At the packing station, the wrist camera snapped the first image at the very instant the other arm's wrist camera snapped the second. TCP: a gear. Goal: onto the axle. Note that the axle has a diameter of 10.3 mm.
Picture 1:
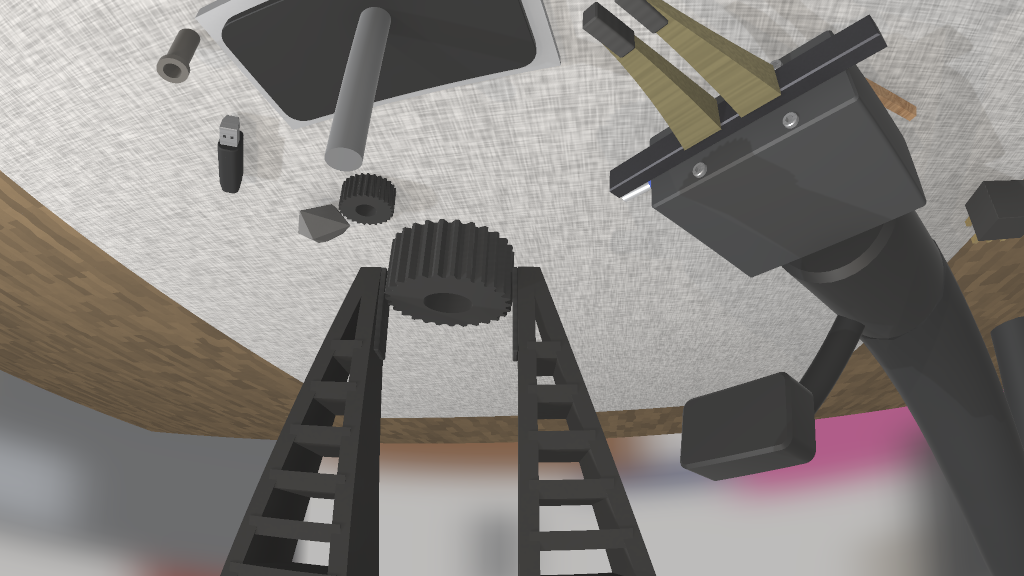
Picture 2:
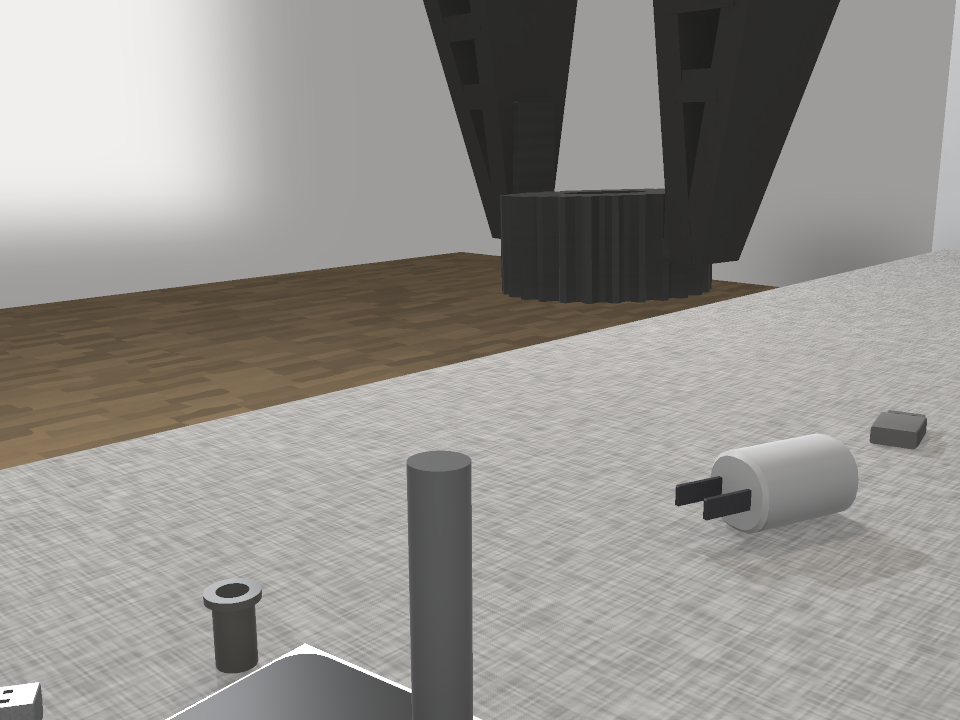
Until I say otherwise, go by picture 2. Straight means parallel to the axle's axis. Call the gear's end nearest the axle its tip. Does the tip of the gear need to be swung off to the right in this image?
No.

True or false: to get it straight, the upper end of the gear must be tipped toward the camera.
True

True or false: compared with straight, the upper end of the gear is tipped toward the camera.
False

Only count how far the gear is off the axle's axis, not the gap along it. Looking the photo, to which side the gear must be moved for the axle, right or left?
Left

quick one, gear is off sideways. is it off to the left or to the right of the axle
to the right

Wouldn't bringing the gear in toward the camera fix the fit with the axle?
No

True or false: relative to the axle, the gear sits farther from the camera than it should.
False

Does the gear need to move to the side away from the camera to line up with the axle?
Yes
